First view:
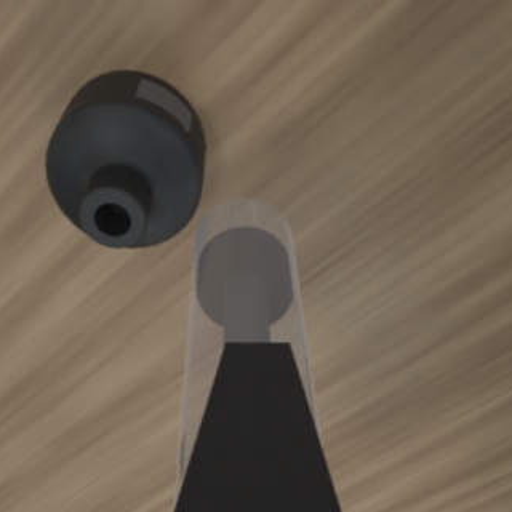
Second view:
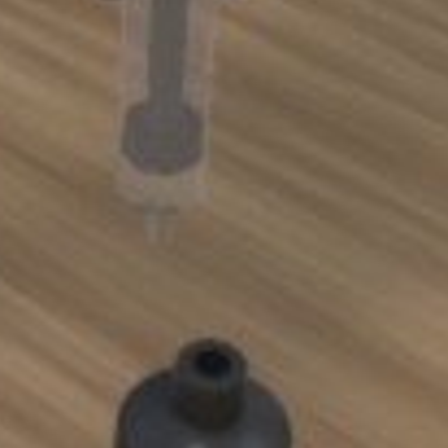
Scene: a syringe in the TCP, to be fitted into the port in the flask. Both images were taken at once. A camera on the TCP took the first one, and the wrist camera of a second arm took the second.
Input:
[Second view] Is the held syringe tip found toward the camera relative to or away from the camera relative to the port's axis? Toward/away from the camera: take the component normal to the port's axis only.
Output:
Away
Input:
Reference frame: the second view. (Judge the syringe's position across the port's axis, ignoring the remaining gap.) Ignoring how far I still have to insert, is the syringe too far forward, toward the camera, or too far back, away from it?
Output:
It's too far back.
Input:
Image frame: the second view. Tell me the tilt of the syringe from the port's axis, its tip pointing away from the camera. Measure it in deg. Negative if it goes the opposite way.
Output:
-1
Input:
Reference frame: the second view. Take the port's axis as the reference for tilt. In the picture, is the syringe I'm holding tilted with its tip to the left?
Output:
No
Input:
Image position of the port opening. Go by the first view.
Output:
x=112, y=220
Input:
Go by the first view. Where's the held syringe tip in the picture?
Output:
x=242, y=208
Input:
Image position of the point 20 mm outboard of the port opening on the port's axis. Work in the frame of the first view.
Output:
x=93, y=282
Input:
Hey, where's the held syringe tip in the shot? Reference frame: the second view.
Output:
x=157, y=237
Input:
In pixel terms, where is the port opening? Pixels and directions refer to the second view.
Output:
x=212, y=363
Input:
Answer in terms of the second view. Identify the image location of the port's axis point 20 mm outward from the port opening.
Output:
x=223, y=273
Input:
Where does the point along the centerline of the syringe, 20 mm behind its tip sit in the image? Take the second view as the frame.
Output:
x=162, y=146
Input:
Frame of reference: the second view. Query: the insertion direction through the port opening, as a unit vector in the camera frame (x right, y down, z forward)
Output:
[-0.07, 0.82, 0.57]
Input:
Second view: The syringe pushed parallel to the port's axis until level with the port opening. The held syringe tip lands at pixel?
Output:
x=154, y=268
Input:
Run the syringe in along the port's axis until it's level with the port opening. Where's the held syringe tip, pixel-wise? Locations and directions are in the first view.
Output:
x=243, y=188
